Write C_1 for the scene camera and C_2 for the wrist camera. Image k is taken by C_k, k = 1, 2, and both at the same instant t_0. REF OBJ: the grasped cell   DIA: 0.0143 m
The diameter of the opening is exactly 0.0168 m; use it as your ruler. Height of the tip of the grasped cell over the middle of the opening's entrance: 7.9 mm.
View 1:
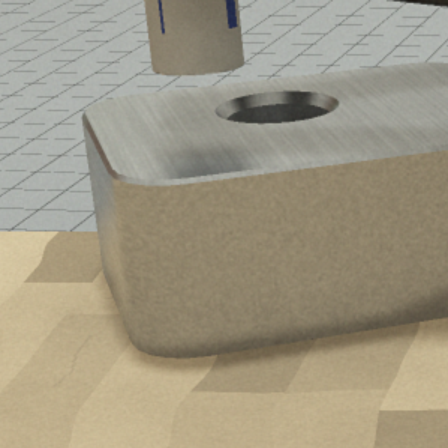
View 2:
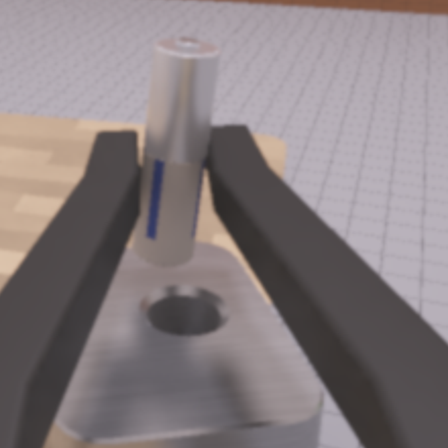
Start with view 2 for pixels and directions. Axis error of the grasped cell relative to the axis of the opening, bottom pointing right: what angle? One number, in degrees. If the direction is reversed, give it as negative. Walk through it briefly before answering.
Bottom at (162, 251)
50 mm back along its center line: (187, 46)
If it were straight, that would be at (166, 45)
The difference has a component of 20.9 px right
At about 4.75 px/mm, that's 20.9 / 4.75 = 4.4 mm
Its top leans asin(4.4 / 50) = 5° that way, so its bottom points left
So: -5
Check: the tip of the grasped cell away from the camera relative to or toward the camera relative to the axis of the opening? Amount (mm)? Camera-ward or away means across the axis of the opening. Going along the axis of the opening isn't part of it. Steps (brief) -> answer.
View 2: bottom at (162, 251), opening at (184, 309)
View 1: bottom at (198, 69), opening at (277, 106)
Let g be the gap along the axis, d the offset away from view 2's camera, and s the offset to the right in view 2
s ≈ -5.3 mm
In view 2 it looks 12.8 mm out along the axis: 0.83 g + 0.55 d + 0.01 s = 12.8
In view 1 it looks -11.7 mm across the axis (right is positive): -1.0 d + 0.07 s = -11.7
Solving: g = 8.0 mm, d = 11.3 mm
So: Away, 11.3 mm
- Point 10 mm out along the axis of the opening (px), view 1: (271, 45)
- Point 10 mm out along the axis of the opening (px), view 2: (185, 270)
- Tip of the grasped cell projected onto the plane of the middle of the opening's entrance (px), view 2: (161, 281)
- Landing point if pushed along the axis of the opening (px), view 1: (204, 118)
